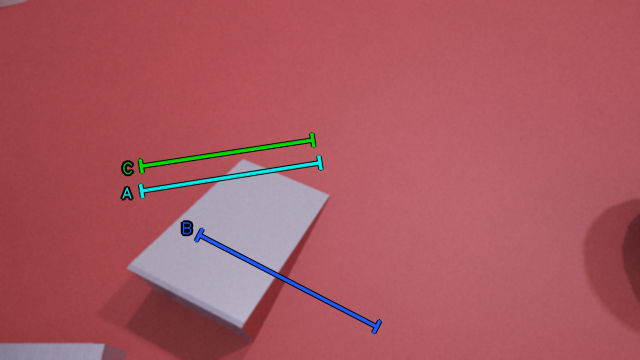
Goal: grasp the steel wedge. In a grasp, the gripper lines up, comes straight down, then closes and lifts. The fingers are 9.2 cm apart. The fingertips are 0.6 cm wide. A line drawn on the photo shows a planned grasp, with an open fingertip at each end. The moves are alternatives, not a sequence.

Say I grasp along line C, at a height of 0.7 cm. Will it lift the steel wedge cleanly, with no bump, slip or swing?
No

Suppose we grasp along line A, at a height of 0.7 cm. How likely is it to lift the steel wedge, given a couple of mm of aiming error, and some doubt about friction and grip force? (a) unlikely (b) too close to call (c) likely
a
